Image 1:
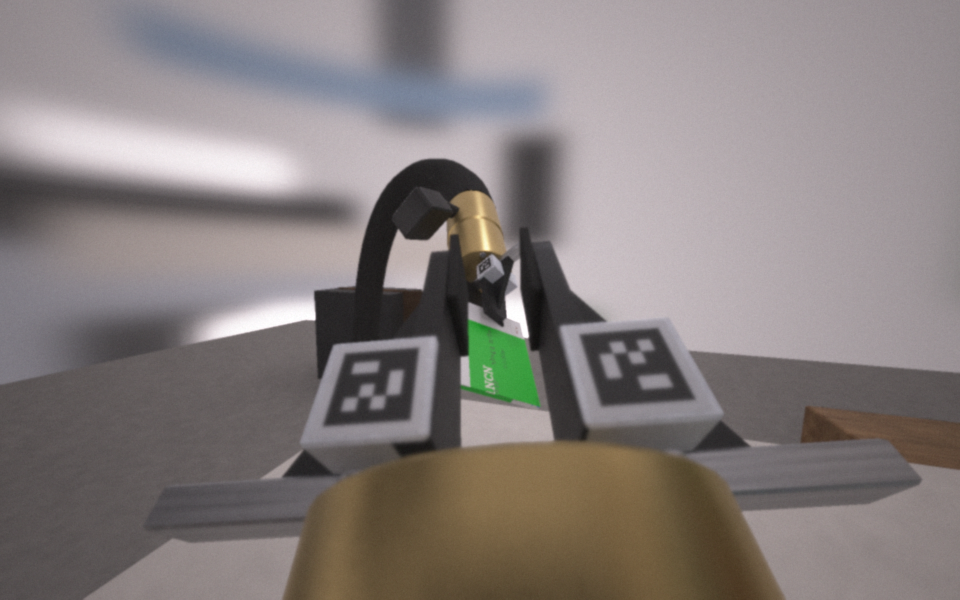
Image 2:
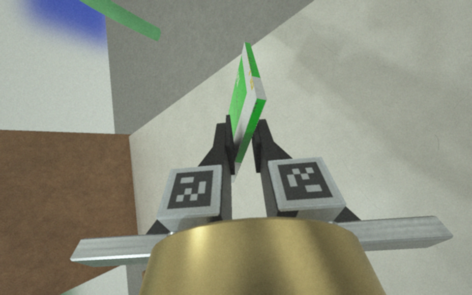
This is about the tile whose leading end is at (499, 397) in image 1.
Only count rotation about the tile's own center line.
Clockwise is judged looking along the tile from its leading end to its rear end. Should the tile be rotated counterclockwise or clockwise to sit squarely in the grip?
clockwise

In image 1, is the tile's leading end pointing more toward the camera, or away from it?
toward

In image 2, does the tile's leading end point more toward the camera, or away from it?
away
